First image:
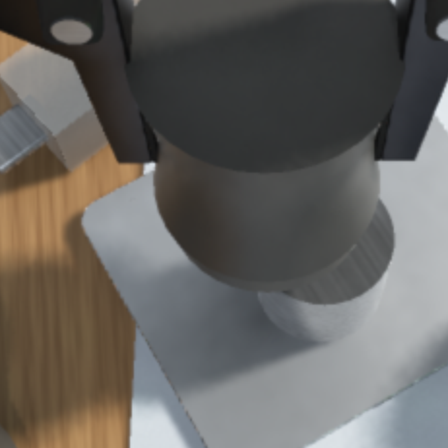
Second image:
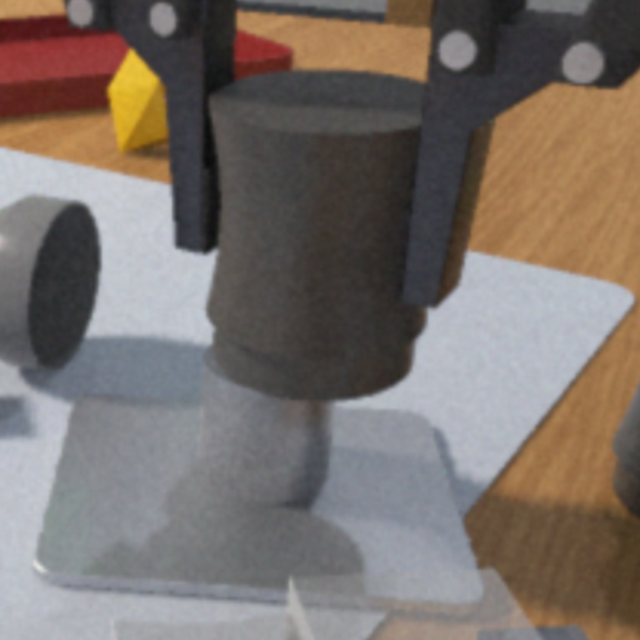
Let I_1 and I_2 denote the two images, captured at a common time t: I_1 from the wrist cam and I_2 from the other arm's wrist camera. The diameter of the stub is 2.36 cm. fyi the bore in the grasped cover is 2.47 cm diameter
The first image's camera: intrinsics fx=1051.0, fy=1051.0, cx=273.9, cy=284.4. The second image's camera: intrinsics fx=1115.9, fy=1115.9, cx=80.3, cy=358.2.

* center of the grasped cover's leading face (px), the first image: (267, 200)
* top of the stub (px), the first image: (323, 237)
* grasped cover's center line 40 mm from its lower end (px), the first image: (265, 59)
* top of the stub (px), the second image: (271, 360)
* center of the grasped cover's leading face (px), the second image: (311, 353)
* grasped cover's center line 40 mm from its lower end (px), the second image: (328, 115)
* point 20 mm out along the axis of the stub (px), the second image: (280, 252)
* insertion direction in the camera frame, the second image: [0.00, 0.90, 0.44]
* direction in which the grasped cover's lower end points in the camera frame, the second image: [0.04, 0.88, 0.47]
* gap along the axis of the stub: 5.8 mm
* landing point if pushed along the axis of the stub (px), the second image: (308, 384)
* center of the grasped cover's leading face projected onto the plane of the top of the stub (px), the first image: (267, 213)

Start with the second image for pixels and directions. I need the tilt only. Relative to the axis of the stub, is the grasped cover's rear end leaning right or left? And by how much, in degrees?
left, 1.8°

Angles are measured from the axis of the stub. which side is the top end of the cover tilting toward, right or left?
left

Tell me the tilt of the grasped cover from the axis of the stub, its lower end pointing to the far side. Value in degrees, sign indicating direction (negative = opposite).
2.3

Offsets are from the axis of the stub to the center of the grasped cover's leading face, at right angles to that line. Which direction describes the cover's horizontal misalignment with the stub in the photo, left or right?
Right

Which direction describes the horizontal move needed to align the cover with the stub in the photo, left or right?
Left

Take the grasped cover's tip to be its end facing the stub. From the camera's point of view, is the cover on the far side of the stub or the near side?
The near side

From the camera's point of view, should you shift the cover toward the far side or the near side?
The far side
